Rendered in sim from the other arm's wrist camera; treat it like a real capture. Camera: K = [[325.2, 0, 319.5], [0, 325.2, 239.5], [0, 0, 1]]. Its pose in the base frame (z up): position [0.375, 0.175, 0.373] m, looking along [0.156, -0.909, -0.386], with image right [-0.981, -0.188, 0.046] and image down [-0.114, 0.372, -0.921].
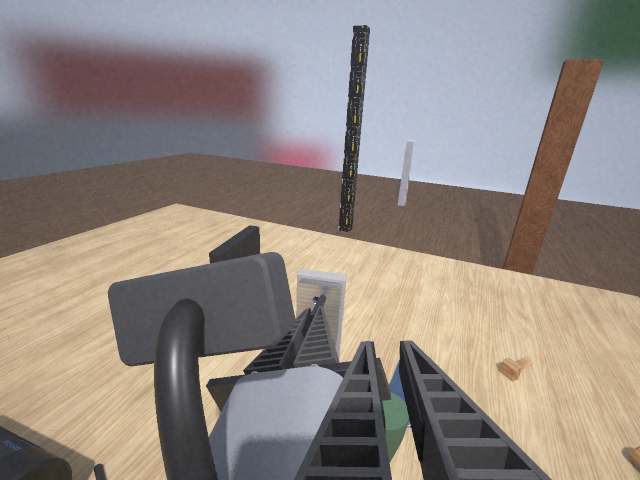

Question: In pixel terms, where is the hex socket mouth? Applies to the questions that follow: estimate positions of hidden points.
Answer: (316, 300)
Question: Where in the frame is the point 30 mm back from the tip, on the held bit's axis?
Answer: (313, 317)
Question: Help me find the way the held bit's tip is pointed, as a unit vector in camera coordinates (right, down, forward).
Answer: [0.24, -0.30, 0.92]
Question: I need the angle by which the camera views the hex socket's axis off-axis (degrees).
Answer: 35°
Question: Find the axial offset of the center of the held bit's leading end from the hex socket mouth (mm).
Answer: 0.4 mm
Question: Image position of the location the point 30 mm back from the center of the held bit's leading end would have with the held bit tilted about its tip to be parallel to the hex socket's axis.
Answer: (315, 320)
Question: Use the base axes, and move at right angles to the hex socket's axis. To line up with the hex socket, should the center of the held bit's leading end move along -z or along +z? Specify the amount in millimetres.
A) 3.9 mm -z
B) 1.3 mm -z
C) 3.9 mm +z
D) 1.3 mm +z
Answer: A
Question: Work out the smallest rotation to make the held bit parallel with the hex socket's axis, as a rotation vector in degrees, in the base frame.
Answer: [-4, 0, 3]
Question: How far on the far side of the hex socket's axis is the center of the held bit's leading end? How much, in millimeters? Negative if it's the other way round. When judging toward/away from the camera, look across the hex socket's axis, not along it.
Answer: -5.0
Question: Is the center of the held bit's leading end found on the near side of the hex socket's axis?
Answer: Yes
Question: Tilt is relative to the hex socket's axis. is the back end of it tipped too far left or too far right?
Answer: left
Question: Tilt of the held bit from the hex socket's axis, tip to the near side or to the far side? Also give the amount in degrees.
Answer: Far side, 3°
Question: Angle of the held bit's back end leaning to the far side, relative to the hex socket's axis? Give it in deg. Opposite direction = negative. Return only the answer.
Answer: -3
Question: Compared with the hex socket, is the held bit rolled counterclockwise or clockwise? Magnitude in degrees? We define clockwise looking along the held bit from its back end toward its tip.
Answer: Can't tell exactly from this view: probably between 15° counterclockwise and 53° counterclockwise. I'd look again from closer, or from another side.
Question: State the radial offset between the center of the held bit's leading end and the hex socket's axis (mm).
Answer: 6.5 mm
